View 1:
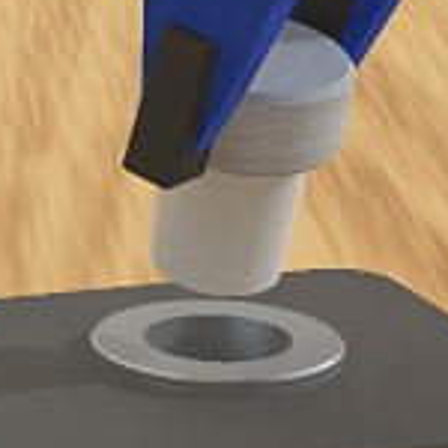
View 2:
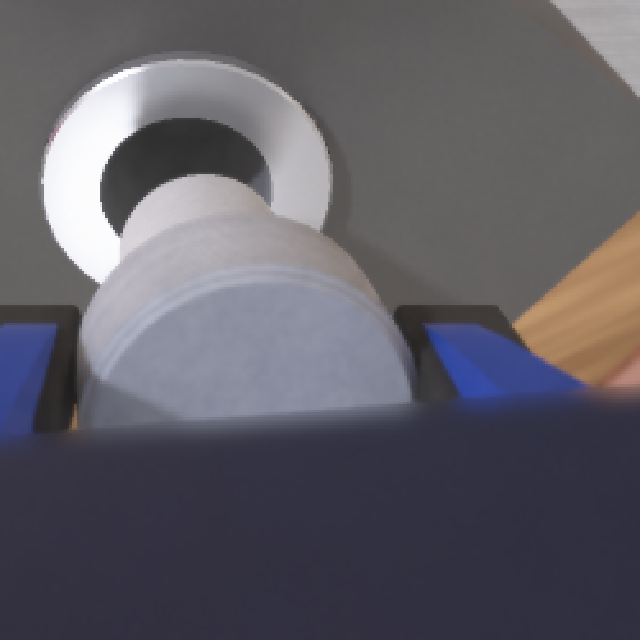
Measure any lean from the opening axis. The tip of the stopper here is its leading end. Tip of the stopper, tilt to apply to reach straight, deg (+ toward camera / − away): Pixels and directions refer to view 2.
10°
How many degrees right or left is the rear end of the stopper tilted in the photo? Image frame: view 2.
7° right.
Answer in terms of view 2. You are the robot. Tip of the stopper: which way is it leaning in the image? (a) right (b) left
b
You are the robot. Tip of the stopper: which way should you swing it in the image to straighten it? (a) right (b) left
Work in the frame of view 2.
a
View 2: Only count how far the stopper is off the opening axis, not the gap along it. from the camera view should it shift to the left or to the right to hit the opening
to the left
